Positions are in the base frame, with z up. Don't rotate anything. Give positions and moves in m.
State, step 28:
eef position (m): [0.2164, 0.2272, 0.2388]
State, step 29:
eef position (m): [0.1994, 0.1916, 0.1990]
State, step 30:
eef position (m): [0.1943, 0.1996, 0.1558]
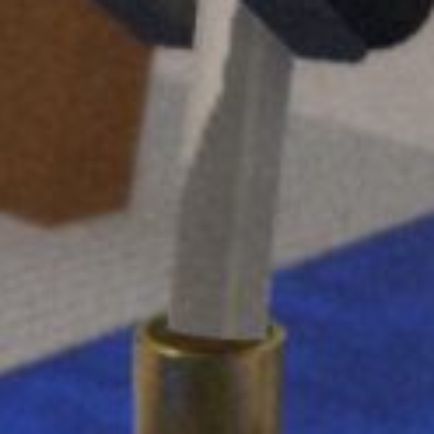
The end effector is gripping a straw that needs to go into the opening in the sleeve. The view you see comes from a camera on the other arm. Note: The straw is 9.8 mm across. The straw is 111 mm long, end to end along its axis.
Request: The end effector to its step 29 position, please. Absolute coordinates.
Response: [0.1994, 0.1916, 0.1990]
